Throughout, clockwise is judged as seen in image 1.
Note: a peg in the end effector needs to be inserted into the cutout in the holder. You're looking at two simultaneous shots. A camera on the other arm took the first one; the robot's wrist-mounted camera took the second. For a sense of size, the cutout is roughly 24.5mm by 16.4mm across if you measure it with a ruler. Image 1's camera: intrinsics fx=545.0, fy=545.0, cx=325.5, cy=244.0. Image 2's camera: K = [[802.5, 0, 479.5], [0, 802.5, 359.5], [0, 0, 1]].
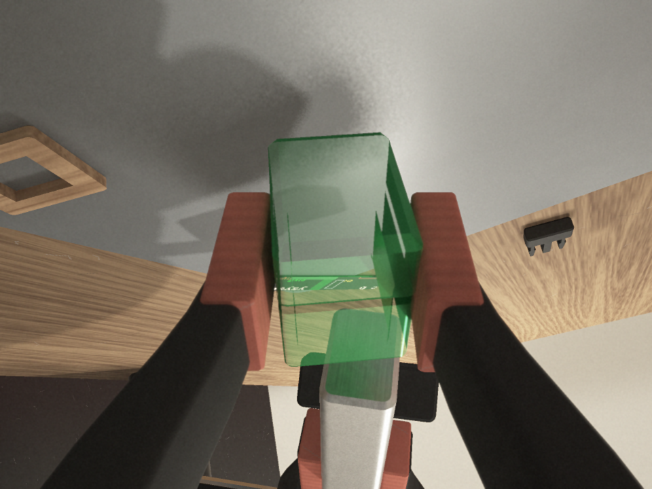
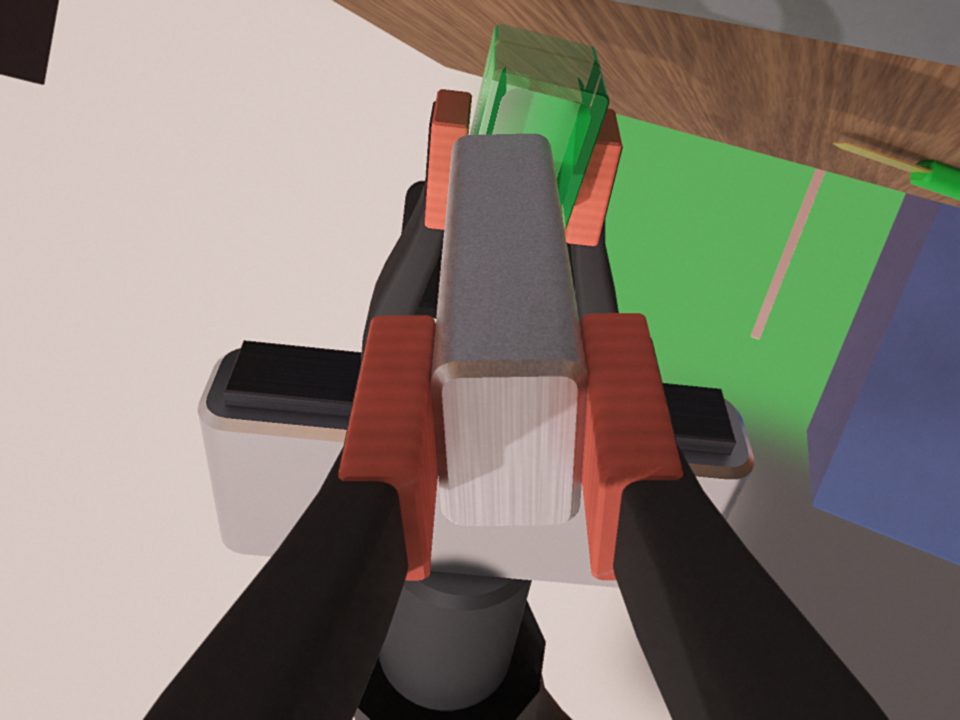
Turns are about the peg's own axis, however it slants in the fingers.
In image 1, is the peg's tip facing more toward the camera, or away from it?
toward
